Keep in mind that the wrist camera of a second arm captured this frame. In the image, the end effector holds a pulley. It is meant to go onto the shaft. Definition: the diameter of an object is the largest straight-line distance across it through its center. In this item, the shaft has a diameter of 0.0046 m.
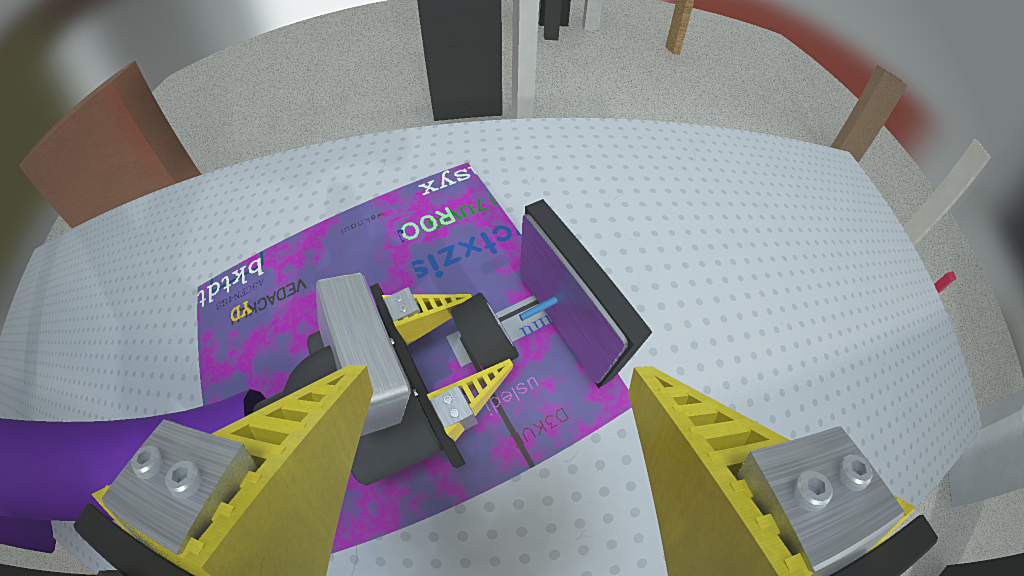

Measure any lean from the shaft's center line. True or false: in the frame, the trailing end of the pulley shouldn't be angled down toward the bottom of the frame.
True
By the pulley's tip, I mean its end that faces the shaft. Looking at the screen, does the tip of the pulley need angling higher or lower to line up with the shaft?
Lower
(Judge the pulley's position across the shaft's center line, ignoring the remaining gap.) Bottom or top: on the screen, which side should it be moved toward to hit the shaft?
bottom
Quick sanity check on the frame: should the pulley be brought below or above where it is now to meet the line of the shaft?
Below
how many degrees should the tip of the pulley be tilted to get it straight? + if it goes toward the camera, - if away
-13.5°
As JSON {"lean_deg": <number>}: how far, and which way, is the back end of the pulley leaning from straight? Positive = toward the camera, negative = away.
{"lean_deg": -13.5}
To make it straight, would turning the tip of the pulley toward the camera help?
No
